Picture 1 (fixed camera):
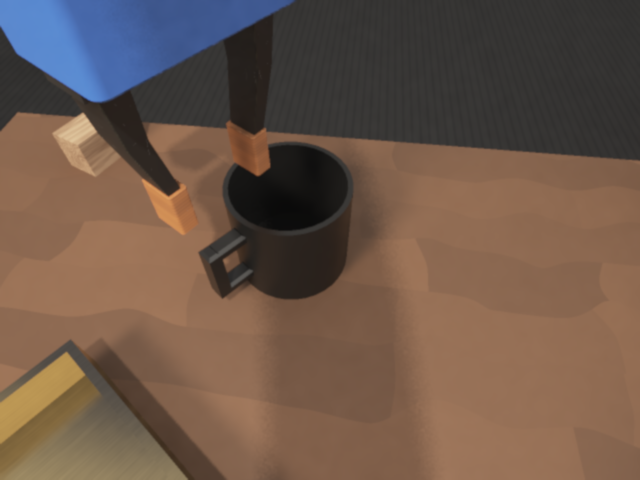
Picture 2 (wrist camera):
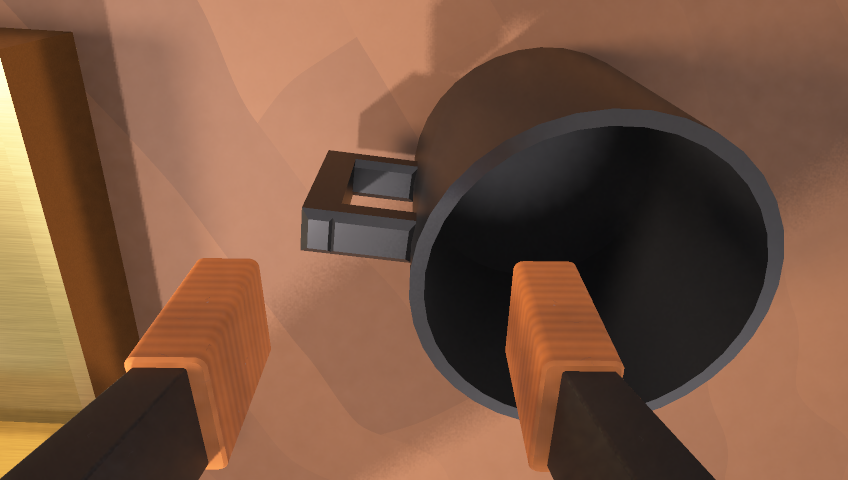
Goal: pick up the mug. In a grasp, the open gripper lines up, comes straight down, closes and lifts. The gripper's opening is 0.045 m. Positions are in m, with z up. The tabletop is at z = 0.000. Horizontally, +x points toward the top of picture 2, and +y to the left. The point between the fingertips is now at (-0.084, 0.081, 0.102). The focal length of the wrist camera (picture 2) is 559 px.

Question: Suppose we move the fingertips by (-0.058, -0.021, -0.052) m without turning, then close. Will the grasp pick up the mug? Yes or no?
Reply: No

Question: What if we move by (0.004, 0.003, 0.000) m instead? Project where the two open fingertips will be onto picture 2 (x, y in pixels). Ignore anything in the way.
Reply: (247, 287) and (495, 289)

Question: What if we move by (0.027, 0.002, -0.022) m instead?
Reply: (264, 131) and (491, 133)

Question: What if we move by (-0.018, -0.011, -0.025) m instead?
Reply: (348, 309) and (535, 311)

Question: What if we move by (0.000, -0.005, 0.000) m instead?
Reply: (290, 307) and (533, 309)
